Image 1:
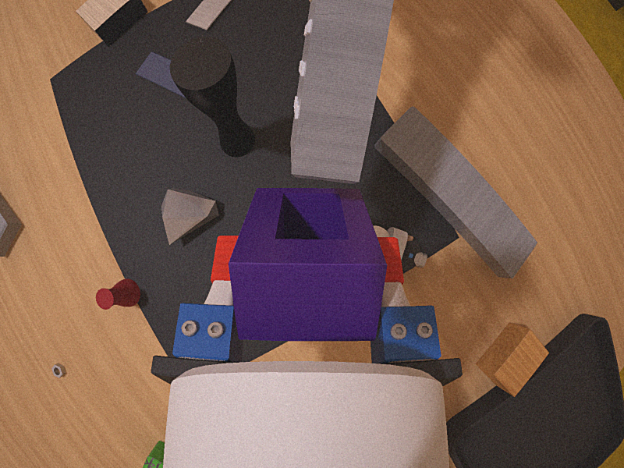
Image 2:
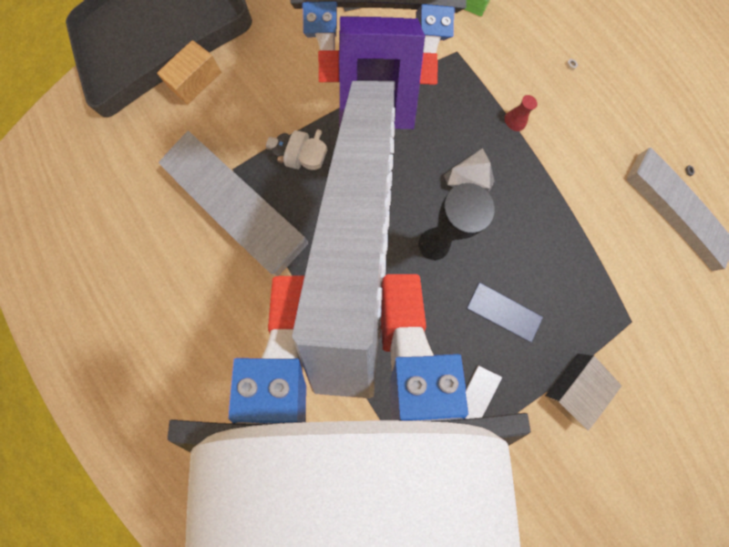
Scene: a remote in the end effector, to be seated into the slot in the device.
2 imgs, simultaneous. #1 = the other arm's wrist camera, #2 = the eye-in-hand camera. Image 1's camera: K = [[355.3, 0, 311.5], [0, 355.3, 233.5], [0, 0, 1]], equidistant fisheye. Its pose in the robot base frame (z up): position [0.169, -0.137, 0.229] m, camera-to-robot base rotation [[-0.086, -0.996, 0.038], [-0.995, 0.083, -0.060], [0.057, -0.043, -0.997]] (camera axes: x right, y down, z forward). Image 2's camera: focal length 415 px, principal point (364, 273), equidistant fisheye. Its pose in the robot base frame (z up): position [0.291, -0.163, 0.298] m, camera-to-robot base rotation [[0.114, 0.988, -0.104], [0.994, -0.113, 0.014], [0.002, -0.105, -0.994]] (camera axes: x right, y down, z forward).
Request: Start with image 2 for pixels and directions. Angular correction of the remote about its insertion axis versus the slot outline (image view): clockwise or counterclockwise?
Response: clockwise
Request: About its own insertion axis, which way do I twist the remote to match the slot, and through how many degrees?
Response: Clockwise, through 3 degrees.
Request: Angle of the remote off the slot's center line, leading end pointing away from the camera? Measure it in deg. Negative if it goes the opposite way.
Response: 3
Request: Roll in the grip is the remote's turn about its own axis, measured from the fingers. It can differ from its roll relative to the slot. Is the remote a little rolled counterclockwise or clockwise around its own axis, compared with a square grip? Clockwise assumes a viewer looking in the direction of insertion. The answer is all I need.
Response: Counterclockwise
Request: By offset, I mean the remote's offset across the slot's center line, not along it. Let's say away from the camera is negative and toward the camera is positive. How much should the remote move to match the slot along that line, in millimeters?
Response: +3 mm
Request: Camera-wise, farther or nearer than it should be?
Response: Farther
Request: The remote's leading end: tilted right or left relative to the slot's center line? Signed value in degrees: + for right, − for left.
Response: 7
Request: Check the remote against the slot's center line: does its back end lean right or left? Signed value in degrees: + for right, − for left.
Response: -7
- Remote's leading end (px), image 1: (319, 162)
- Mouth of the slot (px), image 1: (311, 213)
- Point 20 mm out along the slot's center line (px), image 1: (312, 153)
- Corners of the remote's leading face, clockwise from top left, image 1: (293, 146), (338, 151), (353, 183), (295, 177)
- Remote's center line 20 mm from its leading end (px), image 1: (329, 101)
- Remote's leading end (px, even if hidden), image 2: (373, 111)
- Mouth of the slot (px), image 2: (377, 90)
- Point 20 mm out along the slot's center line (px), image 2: (379, 110)
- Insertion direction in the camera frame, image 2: [-0.04, -0.81, 0.59]
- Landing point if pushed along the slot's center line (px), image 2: (372, 95)
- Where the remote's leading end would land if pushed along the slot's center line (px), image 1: (318, 209)
